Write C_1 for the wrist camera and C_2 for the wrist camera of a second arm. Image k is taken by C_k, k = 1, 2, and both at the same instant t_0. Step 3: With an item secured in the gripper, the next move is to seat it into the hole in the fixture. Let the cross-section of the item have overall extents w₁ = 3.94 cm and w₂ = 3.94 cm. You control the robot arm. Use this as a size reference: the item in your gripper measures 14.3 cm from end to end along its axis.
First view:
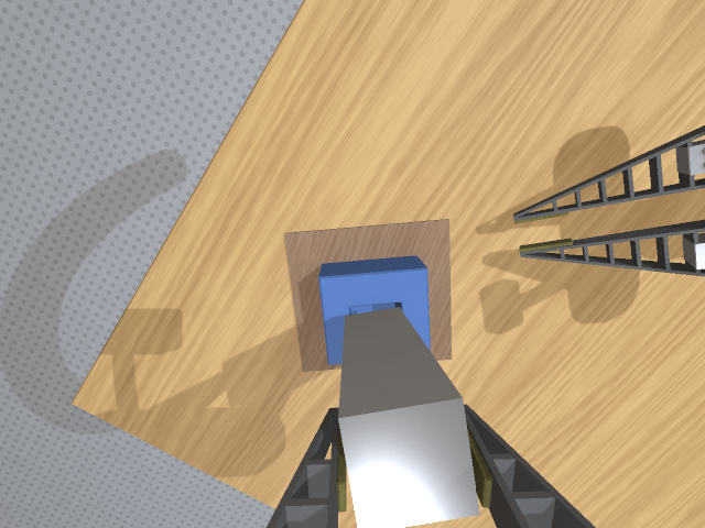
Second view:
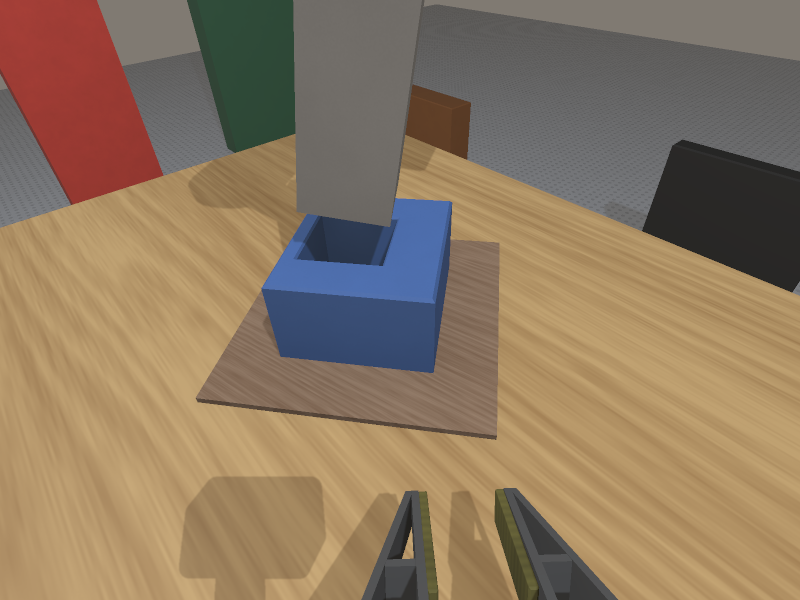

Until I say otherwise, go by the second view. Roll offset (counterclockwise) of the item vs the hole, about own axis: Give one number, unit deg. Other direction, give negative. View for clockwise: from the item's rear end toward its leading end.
+5
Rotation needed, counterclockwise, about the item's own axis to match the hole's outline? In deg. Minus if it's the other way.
-5
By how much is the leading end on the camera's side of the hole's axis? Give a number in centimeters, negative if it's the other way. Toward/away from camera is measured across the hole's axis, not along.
-0.12
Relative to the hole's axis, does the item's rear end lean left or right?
Right
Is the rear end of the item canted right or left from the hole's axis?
Right
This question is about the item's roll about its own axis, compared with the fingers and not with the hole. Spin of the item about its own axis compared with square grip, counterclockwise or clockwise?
Counterclockwise
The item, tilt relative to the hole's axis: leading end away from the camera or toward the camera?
Away
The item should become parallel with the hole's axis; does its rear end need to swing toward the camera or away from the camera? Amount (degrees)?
Away, 3 degrees
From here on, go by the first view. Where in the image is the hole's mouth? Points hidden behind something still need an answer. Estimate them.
[377, 328]
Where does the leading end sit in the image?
[376, 338]
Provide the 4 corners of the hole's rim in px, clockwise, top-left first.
[349, 307], [401, 302], [403, 349], [353, 354]
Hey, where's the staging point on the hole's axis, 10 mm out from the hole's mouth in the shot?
[378, 334]
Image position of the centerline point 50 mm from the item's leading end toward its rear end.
[382, 362]
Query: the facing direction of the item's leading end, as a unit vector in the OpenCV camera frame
[-0.01, -0.08, 1.00]
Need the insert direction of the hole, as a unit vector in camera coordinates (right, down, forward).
[-0.02, -0.24, 0.97]
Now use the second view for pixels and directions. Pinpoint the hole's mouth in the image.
[349, 236]
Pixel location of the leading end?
[351, 196]
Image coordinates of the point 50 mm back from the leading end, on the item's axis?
[359, 79]
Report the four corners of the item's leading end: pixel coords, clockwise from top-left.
[317, 169], [398, 182], [390, 227], [296, 212]
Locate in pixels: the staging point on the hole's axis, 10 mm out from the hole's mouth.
[347, 218]
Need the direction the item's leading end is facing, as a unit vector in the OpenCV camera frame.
[-0.13, 0.73, 0.67]
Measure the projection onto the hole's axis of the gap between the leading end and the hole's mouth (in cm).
2.05 cm
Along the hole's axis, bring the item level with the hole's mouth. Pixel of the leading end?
[355, 234]
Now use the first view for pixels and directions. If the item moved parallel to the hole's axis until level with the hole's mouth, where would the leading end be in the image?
[374, 326]
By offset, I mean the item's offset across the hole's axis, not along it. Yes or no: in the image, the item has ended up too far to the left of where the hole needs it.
Yes
